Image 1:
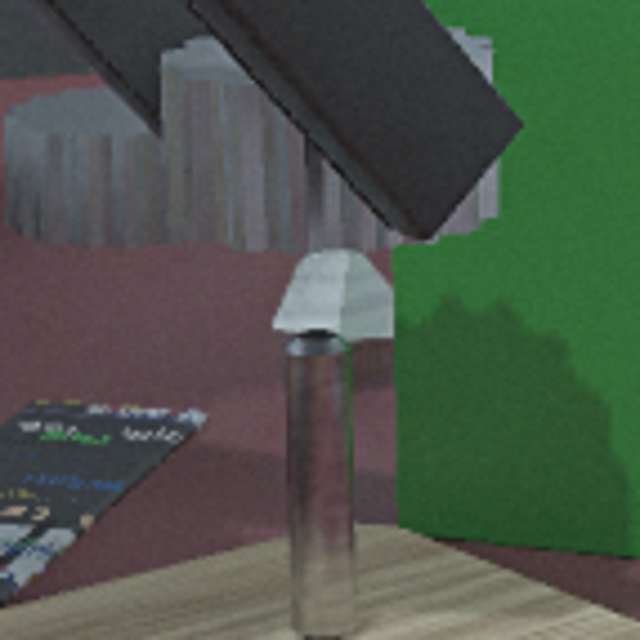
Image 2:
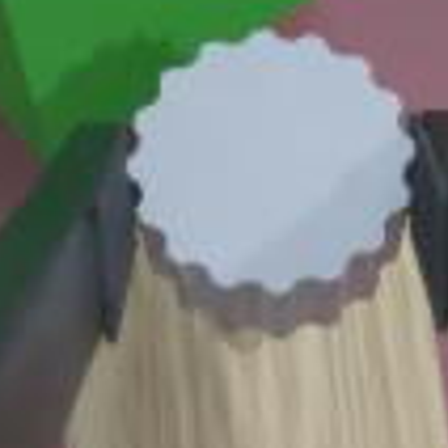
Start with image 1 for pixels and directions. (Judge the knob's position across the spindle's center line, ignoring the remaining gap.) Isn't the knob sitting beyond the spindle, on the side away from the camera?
No

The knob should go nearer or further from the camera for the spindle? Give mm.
Further, 3 mm.

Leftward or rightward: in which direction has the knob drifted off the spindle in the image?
Rightward
